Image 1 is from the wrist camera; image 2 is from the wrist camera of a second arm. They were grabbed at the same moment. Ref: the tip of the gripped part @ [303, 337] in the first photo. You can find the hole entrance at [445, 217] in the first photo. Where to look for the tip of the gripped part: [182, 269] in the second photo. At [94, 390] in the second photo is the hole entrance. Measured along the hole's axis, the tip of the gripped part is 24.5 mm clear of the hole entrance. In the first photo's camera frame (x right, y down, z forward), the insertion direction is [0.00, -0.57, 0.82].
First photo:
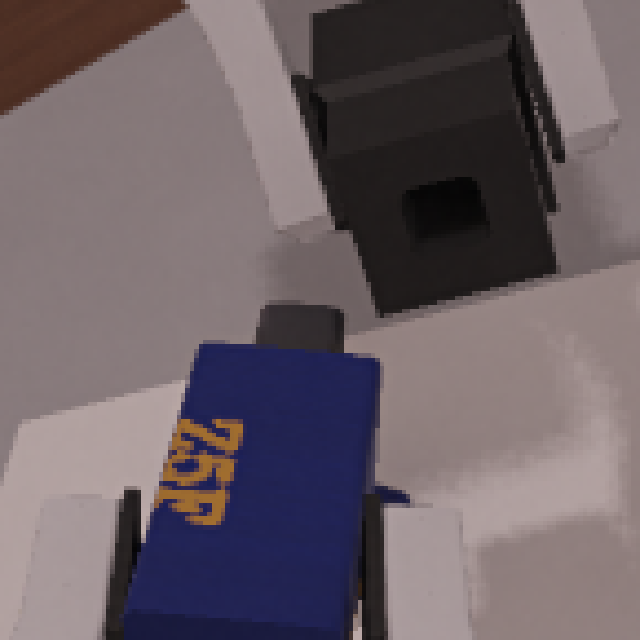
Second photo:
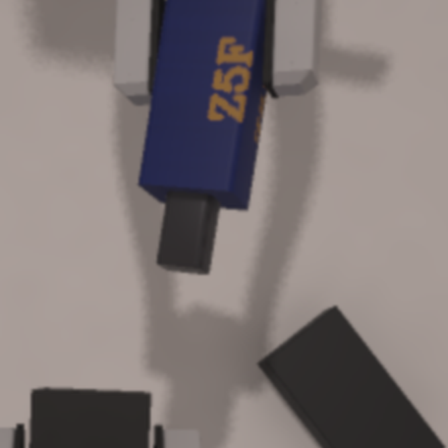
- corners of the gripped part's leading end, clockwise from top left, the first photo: [263, 300], [344, 307], [341, 373], [262, 366]
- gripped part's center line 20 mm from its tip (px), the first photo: [280, 448]
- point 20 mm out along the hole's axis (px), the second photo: [98, 290]
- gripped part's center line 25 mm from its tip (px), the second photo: [202, 143]
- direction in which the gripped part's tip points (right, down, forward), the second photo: [-0.15, 0.99, 0.02]
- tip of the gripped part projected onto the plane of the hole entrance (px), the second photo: [177, 394]
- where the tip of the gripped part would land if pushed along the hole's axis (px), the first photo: [304, 227]
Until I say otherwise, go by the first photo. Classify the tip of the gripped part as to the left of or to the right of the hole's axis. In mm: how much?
16.8 mm left
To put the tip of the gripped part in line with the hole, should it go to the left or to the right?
right
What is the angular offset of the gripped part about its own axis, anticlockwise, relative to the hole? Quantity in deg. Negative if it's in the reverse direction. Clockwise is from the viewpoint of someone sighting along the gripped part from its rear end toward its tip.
-18
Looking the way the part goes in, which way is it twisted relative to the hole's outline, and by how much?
Clockwise, 18°
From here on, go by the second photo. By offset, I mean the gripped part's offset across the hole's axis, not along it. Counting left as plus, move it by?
16.4 mm
